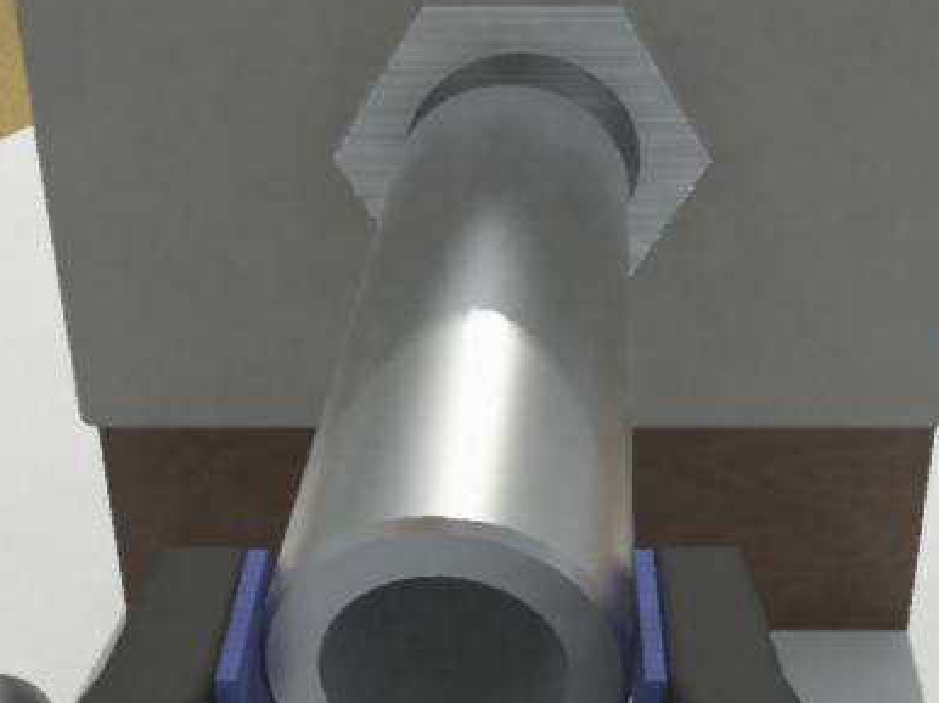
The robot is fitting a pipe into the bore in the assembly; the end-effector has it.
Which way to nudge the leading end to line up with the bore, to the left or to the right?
Right
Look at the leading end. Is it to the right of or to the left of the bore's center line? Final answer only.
Left
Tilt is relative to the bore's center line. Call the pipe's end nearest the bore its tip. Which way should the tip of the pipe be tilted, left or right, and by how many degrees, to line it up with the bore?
Left, 3 degrees
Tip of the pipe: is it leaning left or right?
Right.
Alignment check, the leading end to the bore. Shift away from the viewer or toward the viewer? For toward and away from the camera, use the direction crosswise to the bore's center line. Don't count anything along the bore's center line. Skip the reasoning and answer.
Toward
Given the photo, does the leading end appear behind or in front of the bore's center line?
Behind
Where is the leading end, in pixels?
(511, 192)
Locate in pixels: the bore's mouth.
(522, 162)
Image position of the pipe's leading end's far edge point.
(508, 293)
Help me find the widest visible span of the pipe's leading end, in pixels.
235 px
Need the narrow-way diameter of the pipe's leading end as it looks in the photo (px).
206 px
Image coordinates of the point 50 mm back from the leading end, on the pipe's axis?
(486, 366)
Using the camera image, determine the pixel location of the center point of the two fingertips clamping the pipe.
(452, 609)
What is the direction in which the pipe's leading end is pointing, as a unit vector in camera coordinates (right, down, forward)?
[0.05, -0.43, 0.90]
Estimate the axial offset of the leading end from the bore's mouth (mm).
7.4 mm
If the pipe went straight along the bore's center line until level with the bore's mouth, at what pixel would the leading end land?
(511, 172)
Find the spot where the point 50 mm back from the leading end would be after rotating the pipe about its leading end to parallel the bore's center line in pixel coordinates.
(504, 366)
